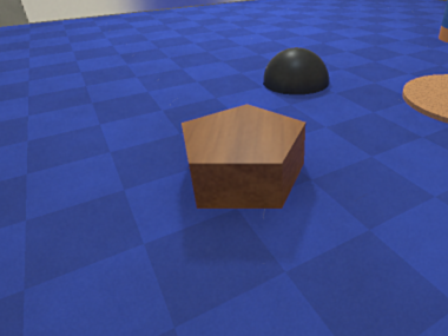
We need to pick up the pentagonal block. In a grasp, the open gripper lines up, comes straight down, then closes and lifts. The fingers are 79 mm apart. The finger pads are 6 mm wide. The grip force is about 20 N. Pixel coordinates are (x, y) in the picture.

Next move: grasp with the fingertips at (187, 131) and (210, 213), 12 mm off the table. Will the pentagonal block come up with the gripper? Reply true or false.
true
